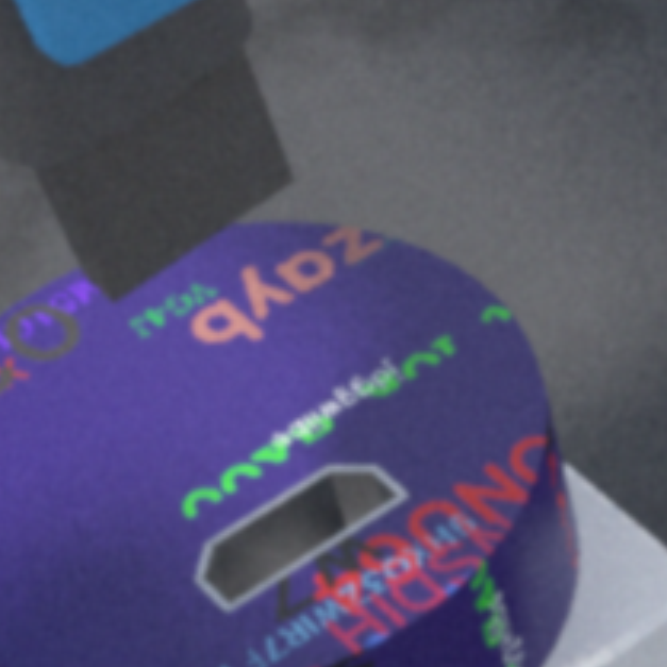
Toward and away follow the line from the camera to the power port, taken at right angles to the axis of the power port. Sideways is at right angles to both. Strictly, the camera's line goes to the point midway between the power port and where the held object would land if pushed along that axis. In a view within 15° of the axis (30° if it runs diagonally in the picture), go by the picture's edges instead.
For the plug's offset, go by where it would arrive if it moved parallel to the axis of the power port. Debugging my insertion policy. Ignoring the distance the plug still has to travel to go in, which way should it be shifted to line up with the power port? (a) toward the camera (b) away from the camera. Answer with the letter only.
b

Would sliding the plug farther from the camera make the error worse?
No

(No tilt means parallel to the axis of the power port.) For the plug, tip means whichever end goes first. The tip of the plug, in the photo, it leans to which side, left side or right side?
right

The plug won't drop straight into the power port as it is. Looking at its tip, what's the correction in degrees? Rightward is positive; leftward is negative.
-3°

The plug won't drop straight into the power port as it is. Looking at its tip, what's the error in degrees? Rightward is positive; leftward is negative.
+3°
